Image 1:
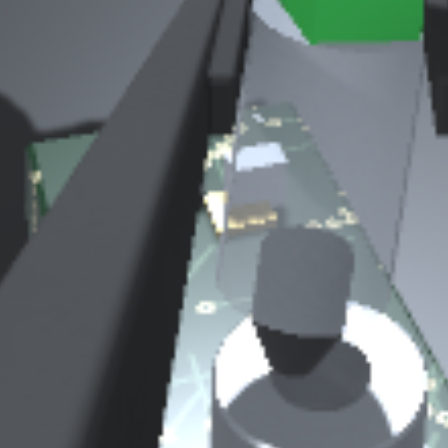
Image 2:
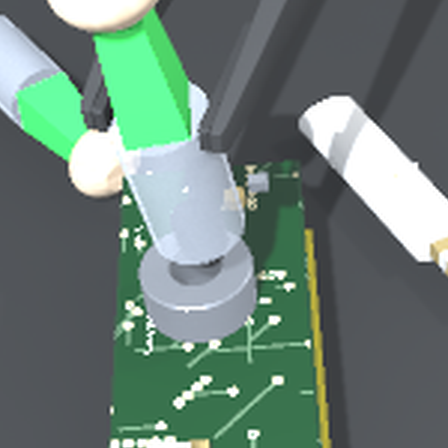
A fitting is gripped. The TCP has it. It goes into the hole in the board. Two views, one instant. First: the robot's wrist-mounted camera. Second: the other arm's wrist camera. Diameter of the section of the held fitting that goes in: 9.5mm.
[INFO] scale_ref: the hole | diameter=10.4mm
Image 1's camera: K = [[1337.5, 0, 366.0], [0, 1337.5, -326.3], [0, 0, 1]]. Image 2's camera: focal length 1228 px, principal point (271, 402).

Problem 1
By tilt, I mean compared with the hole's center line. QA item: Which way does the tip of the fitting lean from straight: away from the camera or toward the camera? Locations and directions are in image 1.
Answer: The tip leans 6° toward the camera.

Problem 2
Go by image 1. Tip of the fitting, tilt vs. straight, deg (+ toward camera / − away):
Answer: 6°

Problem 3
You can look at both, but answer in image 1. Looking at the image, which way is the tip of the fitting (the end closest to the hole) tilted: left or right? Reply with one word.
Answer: left

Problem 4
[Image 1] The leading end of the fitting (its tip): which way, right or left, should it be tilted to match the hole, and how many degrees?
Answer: Right, 5°

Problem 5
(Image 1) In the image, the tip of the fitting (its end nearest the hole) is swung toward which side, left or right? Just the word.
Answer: left

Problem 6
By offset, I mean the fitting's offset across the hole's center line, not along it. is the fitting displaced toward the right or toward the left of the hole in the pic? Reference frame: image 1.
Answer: toward the left

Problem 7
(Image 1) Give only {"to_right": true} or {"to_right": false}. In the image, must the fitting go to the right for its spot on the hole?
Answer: {"to_right": true}

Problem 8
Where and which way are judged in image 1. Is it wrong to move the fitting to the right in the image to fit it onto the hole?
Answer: No

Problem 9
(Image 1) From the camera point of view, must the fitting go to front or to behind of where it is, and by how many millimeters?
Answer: To behind, 1 mm

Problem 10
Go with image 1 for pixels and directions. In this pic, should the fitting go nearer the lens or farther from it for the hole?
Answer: Farther
